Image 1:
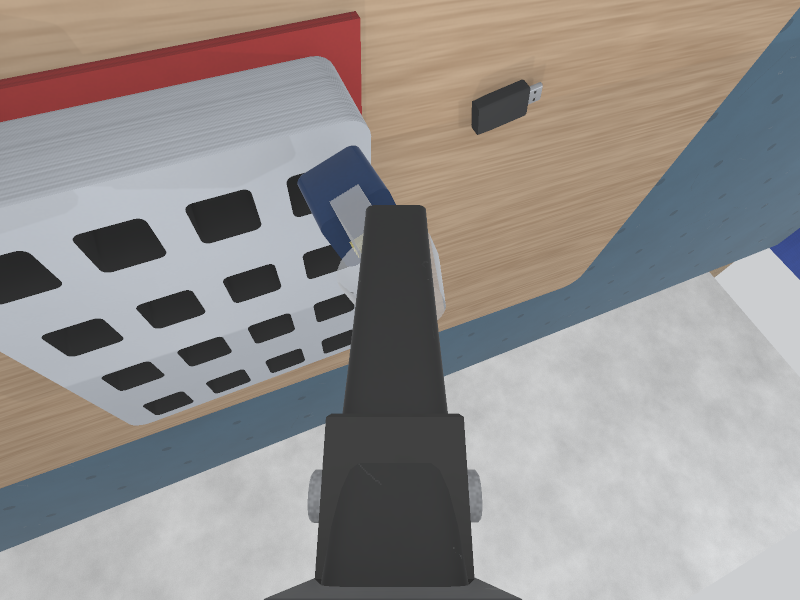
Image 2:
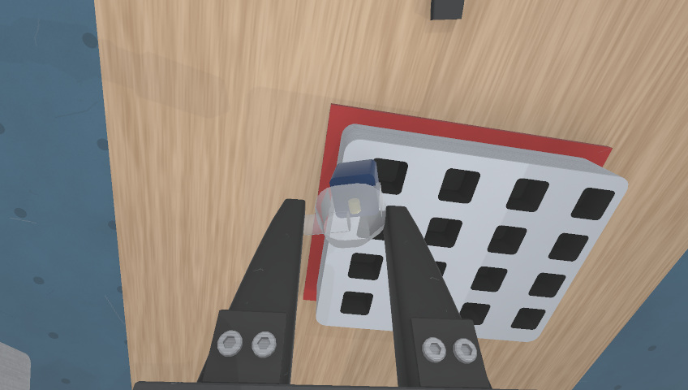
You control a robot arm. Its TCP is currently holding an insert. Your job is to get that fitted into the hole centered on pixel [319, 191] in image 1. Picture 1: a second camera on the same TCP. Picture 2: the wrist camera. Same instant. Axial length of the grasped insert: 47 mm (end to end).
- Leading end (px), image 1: (339, 183)
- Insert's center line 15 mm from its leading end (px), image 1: (360, 218)
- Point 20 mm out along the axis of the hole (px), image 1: (341, 241)
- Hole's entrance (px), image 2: (387, 176)
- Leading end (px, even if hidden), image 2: (358, 179)
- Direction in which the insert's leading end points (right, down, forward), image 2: [0.13, -0.41, 0.90]
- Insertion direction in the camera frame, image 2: [-0.04, -0.45, 0.89]
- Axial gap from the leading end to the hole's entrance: 13.7 mm
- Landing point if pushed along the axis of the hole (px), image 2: (355, 168)
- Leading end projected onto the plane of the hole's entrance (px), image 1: (322, 148)
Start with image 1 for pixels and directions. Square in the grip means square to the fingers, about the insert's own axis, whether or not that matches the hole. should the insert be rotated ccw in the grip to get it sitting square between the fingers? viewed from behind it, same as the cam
no
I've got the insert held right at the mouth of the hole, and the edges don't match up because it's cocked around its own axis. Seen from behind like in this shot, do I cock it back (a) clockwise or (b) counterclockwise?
a
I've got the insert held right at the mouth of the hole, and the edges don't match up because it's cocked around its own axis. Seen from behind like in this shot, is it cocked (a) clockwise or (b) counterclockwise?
b
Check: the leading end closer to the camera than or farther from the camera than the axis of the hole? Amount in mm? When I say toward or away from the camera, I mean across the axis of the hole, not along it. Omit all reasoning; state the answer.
Closer, 15.4 mm
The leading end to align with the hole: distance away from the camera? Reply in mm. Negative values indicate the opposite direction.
+15.4
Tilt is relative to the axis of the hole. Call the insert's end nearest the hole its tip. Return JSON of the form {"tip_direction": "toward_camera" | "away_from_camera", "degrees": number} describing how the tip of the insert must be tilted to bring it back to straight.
{"tip_direction": "toward_camera", "degrees": 10}
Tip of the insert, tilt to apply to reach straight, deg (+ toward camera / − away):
10°
